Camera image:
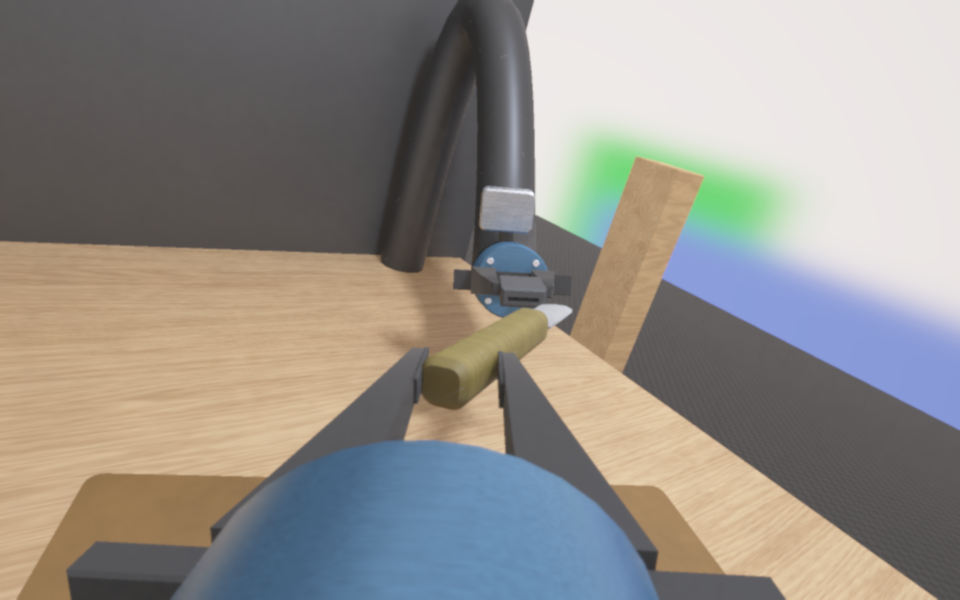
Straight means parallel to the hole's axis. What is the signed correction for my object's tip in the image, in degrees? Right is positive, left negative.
-21.7°

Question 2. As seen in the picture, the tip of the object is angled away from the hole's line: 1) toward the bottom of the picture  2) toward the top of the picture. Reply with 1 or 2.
1

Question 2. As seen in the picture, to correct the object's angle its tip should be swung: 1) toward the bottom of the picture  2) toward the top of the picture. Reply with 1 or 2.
2

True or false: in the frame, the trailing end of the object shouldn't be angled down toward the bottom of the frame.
False

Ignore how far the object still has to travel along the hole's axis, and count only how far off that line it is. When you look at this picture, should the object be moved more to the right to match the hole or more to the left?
left
